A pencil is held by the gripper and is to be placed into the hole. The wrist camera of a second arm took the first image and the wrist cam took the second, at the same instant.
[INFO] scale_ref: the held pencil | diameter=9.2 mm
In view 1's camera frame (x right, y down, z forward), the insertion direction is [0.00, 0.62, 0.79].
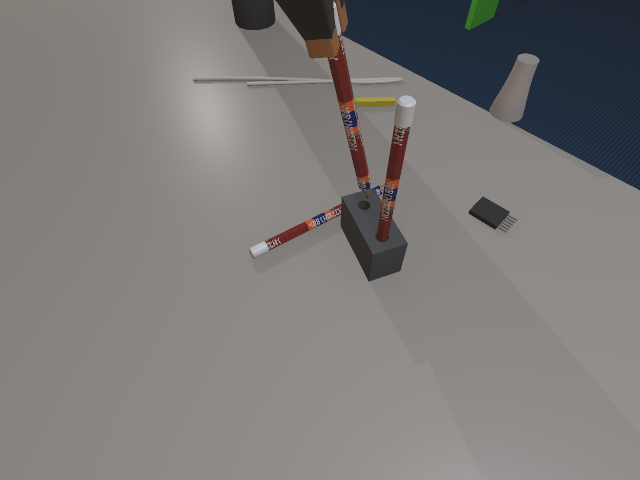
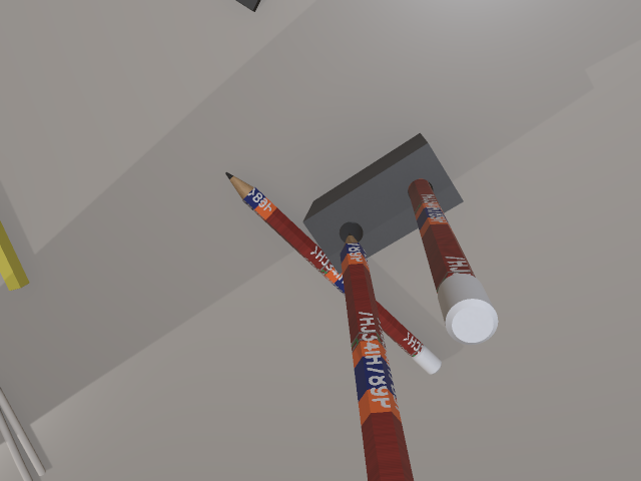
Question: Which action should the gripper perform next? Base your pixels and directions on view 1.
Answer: Tilt the pencil's back end 12° to the right and 7° further from the camera, pivoting on its leading end. Move the pencil 0.002 m to the left. Then guide it straight in.
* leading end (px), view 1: (367, 197)
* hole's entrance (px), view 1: (363, 205)
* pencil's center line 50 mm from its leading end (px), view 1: (357, 149)
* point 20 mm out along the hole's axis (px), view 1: (365, 186)
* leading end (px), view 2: (349, 234)
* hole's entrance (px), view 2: (351, 233)
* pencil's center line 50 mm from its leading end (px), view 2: (363, 314)
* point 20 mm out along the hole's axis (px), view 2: (348, 249)
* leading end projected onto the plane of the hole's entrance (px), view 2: (350, 227)
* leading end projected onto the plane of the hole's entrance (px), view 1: (366, 205)
